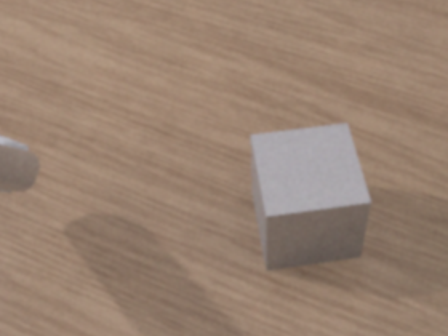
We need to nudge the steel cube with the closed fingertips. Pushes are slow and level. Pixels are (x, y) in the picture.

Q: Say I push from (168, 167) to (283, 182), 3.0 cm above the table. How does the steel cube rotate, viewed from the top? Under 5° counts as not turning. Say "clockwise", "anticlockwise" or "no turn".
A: no turn
